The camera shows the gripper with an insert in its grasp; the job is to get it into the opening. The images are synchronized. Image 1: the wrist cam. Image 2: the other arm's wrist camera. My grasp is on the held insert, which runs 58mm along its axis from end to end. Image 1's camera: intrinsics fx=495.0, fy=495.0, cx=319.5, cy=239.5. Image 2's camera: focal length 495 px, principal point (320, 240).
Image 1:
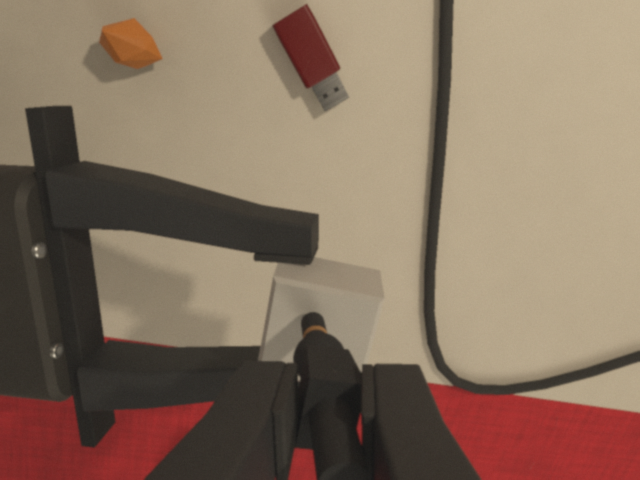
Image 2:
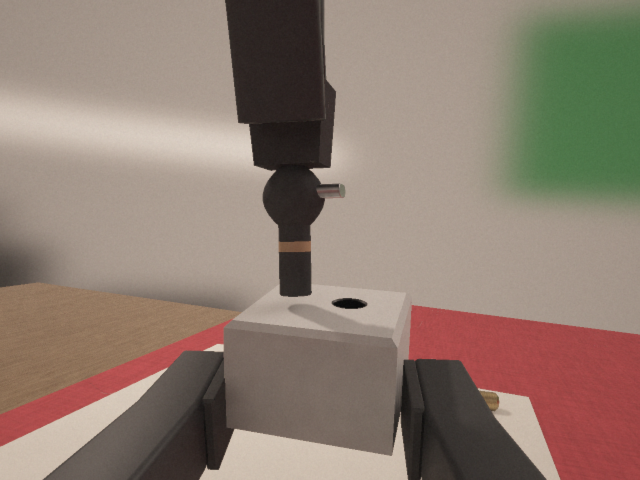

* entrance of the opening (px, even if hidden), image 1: (323, 352)
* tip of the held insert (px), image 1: (312, 322)
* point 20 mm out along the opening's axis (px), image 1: (319, 397)
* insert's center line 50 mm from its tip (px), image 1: (337, 450)
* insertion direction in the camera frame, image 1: [0.05, -0.33, 0.94]
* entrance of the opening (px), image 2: (349, 303)
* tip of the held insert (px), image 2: (295, 294)
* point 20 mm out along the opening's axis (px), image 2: (352, 205)
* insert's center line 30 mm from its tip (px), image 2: (292, 142)
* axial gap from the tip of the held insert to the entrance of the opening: 2.2 mm
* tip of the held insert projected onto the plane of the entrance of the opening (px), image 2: (295, 305)
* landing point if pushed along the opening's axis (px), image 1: (313, 318)
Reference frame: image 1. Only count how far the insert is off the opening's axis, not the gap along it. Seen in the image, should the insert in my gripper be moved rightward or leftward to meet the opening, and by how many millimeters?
Rightward, 3.9 mm
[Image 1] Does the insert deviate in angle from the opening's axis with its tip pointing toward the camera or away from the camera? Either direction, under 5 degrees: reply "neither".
neither
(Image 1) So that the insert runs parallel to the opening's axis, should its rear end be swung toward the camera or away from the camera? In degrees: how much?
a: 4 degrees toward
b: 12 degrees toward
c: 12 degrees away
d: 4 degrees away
d
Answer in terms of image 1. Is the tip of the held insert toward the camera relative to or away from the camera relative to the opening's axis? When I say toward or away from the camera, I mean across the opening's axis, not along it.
toward
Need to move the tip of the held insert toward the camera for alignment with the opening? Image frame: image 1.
no
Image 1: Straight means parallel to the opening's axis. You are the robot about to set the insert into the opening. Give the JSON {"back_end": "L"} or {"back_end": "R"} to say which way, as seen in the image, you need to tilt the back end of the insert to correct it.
{"back_end": "L"}
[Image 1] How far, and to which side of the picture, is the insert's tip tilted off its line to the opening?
8° to the left
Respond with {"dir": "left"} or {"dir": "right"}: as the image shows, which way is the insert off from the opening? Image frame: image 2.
{"dir": "left"}
